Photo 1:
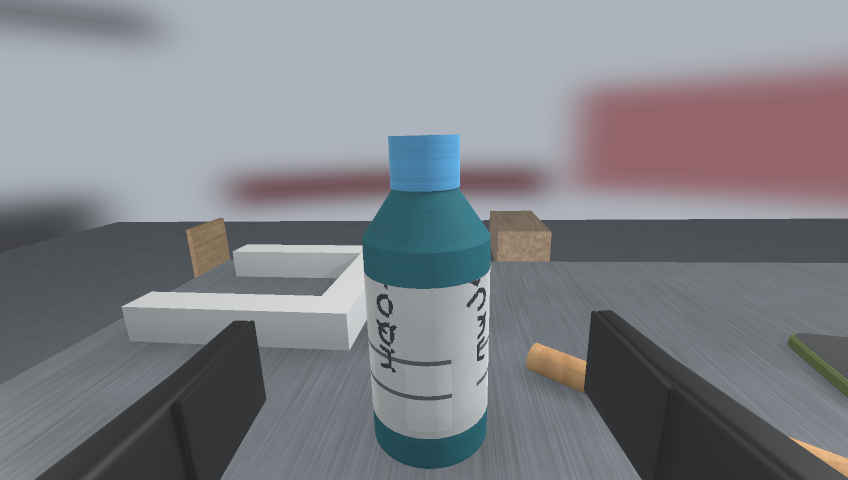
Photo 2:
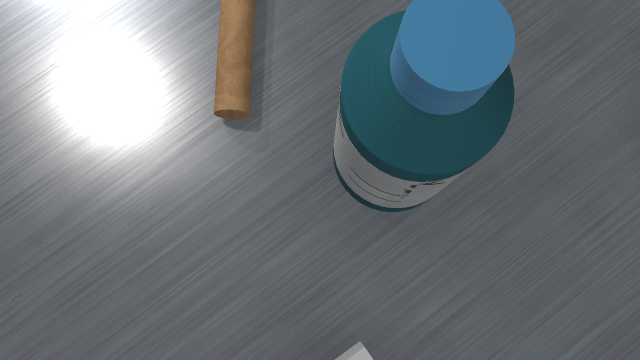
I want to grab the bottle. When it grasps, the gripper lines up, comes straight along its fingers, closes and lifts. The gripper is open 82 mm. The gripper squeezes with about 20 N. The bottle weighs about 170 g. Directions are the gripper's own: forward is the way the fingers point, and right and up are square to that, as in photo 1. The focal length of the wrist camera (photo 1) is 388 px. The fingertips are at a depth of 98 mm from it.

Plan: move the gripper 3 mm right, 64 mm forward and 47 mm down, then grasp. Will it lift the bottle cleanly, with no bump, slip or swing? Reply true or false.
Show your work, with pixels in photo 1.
Open fingertips: (338, 372) and (523, 366)
Their height above the table: 34 mm
Way in: clear.
The fingers overlap it by 20 mm from their tips.
Width at the pads: 50 mm
Once gripped, the pads press on it about 15° from head-on.
Weight: about 170 g
Center of mass: (428, 316)
The pads can hold that.
Answer: true

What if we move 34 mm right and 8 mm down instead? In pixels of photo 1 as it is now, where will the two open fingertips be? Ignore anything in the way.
(396, 384) and (714, 375)

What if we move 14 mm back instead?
(236, 396) and (613, 385)
